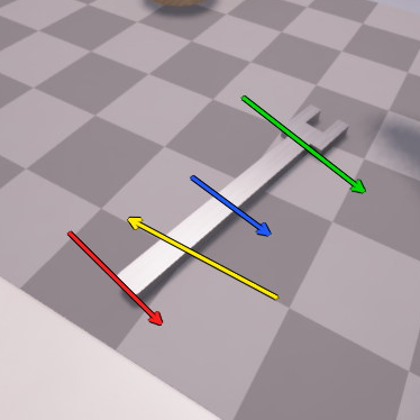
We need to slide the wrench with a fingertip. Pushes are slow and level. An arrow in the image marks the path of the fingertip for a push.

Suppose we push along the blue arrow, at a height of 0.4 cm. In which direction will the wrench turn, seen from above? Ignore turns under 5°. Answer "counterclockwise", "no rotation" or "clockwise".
counterclockwise
